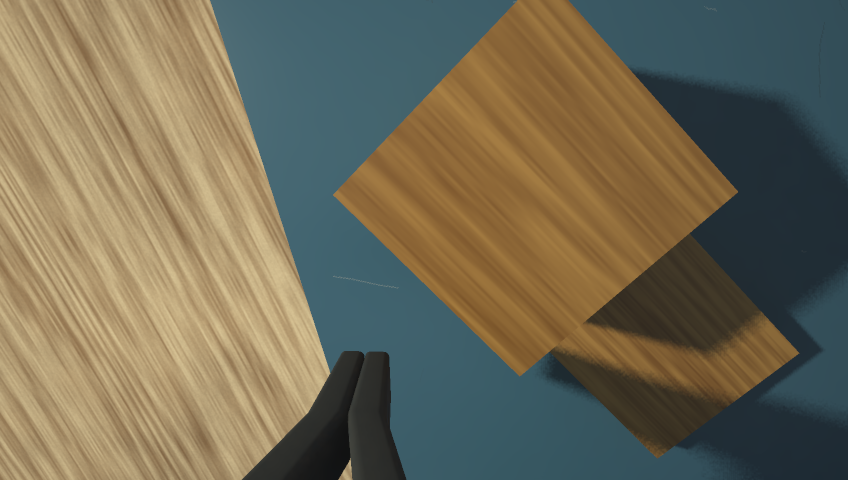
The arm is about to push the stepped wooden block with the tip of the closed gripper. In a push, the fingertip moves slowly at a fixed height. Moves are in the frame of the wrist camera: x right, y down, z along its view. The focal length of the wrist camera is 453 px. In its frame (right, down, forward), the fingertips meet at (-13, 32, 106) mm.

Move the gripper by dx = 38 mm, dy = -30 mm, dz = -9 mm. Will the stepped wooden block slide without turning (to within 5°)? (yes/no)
yes

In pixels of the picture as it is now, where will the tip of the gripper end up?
(540, 248)

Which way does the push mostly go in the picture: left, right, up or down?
right

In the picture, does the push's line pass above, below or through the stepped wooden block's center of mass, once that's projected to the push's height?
Through it

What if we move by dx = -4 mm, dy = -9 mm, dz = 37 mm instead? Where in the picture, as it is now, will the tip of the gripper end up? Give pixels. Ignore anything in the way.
(368, 313)

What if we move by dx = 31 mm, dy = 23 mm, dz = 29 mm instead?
(482, 423)

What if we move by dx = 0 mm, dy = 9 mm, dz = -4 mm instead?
(363, 422)

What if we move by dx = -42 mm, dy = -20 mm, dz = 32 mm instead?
(239, 278)
